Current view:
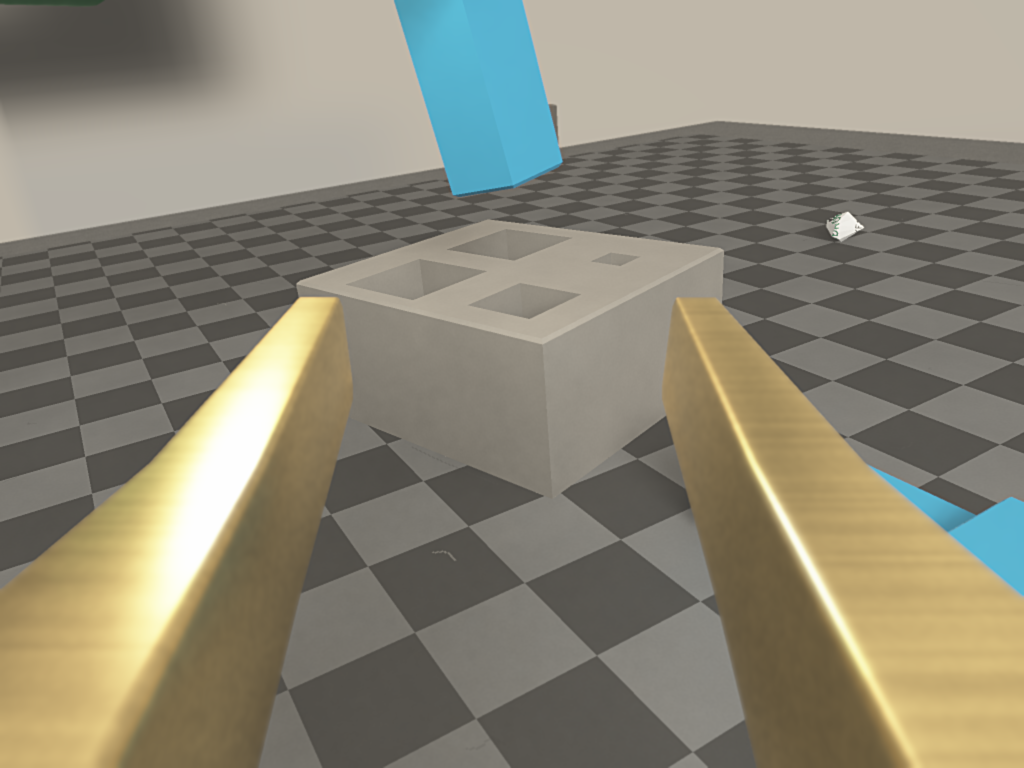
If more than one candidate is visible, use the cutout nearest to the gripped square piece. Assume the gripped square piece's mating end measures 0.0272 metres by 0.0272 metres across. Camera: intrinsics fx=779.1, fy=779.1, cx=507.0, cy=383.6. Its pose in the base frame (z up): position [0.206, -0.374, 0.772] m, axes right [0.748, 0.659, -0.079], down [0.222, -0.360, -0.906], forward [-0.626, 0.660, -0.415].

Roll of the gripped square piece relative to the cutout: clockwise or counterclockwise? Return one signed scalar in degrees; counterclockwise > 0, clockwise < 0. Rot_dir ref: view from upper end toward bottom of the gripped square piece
2
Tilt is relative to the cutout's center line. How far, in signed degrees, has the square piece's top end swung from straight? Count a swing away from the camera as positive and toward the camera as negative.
+2°
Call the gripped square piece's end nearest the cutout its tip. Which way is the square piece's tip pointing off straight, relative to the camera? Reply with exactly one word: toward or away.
toward
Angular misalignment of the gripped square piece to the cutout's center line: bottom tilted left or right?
right
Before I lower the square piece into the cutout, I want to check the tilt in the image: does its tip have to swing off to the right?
No
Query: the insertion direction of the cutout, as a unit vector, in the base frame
[0.00, 0.00, -1.00]
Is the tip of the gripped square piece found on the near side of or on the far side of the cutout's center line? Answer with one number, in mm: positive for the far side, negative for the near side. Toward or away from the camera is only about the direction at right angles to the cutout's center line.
-5.0
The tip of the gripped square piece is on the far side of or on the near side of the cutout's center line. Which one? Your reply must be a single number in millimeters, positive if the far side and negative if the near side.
-5.0
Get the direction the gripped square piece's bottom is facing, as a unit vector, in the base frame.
[0.17, 0.10, -0.98]
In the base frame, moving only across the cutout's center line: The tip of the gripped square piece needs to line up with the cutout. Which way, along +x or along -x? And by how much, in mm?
1.5 mm -x
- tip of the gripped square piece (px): (508, 182)
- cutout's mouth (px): (524, 299)
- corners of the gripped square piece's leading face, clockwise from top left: (458, 197), (504, 176), (558, 166), (513, 188)
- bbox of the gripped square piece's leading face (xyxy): [458, 166, 558, 197]
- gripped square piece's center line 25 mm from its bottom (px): (487, 106)
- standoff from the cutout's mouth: 43.5 mm
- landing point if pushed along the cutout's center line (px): (518, 304)
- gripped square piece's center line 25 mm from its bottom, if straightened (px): (502, 103)
